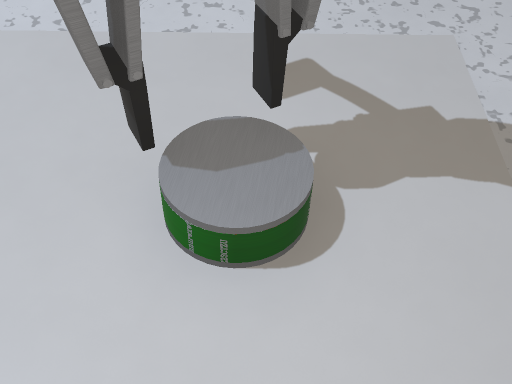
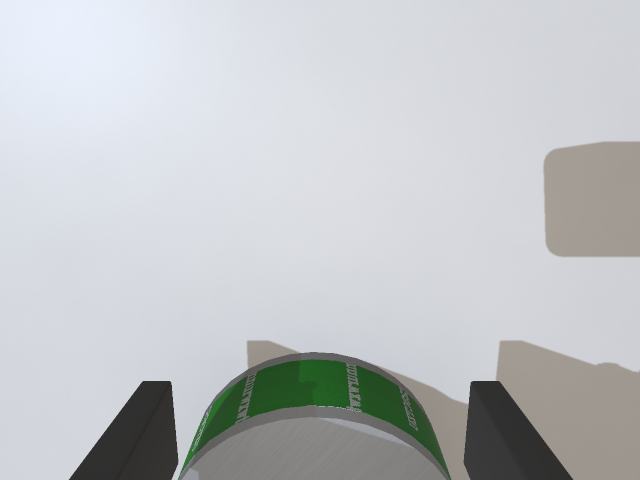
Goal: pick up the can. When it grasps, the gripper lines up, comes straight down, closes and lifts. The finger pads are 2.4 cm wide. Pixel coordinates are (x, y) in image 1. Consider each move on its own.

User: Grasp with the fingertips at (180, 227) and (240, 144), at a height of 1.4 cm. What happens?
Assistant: A finger hits the can on the way in.

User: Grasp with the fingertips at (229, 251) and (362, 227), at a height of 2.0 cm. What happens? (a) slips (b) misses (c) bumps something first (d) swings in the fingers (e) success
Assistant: c
